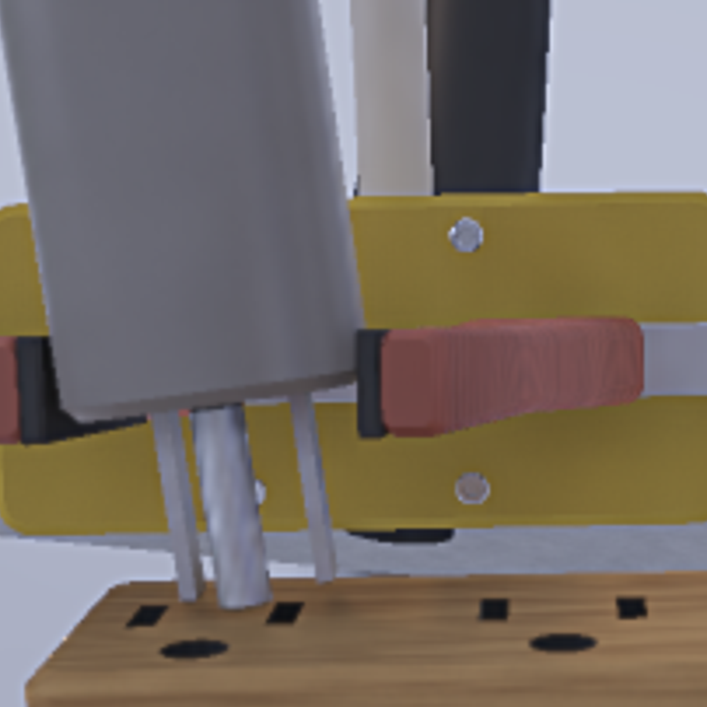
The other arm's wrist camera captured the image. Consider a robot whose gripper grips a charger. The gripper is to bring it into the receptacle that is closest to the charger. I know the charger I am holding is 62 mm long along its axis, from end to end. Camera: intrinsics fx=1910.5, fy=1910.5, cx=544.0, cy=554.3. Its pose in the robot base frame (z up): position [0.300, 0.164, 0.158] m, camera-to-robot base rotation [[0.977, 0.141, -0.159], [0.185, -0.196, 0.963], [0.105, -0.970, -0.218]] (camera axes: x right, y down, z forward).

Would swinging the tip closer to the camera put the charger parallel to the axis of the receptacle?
no
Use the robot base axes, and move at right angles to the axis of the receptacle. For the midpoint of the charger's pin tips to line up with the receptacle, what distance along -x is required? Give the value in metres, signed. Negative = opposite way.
0.0030
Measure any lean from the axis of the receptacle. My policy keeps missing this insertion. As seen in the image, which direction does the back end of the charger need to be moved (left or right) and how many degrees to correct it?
Right, 5 degrees
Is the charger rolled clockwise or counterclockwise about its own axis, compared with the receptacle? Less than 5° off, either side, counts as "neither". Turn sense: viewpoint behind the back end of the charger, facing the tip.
neither
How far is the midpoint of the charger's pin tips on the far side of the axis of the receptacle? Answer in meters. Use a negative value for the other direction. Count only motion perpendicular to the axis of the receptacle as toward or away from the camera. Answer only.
0.0033
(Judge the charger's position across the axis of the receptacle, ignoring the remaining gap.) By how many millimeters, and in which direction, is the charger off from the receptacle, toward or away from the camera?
3.3 mm away from the camera
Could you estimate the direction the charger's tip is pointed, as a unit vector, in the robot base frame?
[0.25, -0.04, -0.97]
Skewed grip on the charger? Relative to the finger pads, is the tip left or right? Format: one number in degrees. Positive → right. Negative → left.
6
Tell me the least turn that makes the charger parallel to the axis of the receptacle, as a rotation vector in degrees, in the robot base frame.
[5, 7, 1]
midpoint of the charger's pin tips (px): (254, 598)
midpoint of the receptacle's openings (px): (206, 630)
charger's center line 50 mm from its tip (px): (169, 42)
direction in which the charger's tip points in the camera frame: [0.13, 0.98, 0.13]
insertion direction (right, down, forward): [0.02, 0.97, 0.24]
